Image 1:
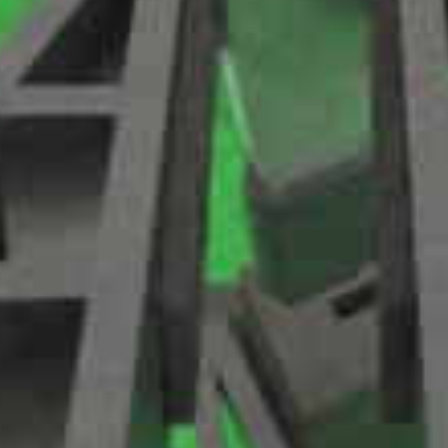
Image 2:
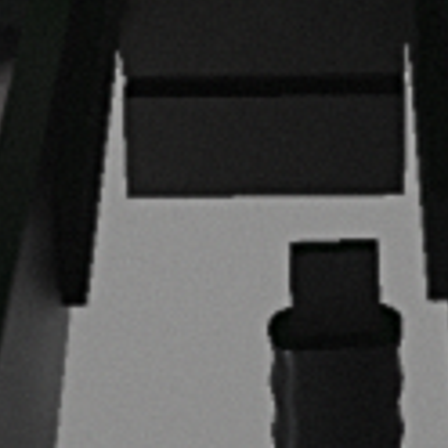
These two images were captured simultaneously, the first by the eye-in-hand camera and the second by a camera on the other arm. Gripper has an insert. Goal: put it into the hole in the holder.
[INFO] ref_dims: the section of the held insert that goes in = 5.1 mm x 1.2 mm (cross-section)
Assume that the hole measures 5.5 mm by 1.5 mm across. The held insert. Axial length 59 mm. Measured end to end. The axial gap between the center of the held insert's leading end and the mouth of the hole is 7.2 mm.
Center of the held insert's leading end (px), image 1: [319, 284]
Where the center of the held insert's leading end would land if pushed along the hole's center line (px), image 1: [321, 319]
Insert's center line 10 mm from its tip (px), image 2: [336, 387]
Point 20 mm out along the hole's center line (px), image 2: [271, 422]
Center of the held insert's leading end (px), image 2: [333, 246]
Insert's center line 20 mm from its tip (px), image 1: [309, 174]
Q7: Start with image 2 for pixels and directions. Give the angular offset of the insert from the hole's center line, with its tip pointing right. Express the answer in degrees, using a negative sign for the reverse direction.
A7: -1
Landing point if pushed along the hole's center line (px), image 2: [333, 140]
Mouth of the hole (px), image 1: [370, 293]
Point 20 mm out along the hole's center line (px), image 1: [370, 184]
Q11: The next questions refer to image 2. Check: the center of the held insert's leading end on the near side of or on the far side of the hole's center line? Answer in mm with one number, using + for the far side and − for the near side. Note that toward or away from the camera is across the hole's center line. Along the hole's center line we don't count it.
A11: 0
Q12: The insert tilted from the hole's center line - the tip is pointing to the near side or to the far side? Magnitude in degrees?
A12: 1° to the far side
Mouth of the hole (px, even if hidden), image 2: [267, 139]
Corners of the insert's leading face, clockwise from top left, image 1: [278, 291], [352, 259], [360, 276], [285, 308]
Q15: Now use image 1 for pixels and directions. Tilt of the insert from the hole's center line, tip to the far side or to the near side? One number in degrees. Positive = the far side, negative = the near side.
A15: +1
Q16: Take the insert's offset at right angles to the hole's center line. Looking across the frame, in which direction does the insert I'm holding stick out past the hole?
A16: To the left.
